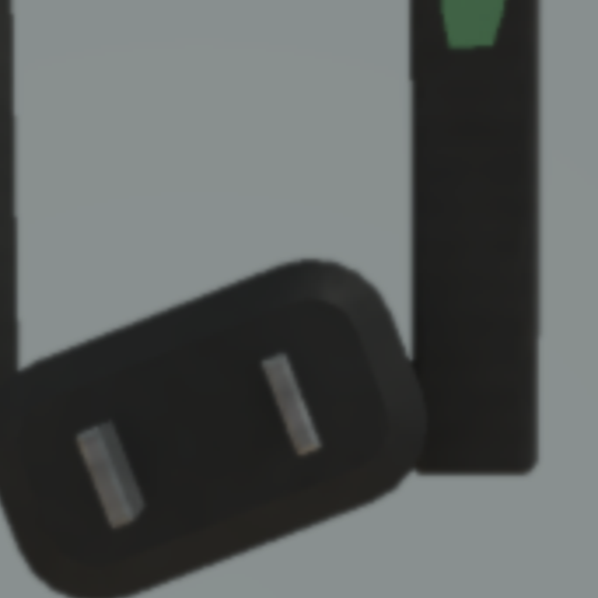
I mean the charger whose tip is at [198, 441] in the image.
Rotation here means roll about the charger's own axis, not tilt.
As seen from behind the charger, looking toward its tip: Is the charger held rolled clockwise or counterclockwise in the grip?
clockwise
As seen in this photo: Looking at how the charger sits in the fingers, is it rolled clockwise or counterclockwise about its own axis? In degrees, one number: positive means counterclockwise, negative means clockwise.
+21
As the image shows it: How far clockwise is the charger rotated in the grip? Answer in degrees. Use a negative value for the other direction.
-21
